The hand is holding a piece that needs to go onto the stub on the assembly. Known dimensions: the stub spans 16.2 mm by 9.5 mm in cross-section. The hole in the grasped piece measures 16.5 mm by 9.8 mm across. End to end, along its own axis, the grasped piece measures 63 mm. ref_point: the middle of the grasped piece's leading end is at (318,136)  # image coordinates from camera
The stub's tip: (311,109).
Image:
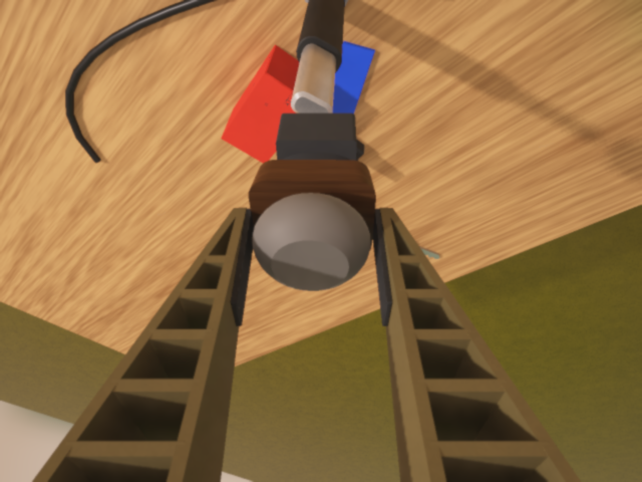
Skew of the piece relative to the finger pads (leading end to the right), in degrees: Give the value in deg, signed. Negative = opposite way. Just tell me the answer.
2
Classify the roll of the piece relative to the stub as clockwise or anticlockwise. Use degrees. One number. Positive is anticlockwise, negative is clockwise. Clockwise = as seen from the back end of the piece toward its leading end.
29
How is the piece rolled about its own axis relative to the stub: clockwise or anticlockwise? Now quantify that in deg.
29 deg anticlockwise
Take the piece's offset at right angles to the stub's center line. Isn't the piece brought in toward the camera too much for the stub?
No
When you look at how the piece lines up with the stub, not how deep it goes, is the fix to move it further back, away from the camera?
No
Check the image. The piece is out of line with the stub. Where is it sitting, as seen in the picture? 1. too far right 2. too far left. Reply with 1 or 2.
1
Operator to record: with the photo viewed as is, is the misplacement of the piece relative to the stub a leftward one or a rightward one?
Rightward
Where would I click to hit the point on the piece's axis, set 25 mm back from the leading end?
(315,178)
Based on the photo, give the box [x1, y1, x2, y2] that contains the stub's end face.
[294, 97, 327, 121]
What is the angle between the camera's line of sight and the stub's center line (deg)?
28
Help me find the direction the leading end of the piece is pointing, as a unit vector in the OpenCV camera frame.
[0.03, -0.69, 0.72]
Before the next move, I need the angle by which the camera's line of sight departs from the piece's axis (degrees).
31
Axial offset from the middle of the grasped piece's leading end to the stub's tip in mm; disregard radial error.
16.4 mm
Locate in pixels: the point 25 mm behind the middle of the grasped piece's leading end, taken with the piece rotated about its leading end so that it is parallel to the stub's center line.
(313,178)
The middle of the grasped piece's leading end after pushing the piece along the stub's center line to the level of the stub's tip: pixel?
(320,114)
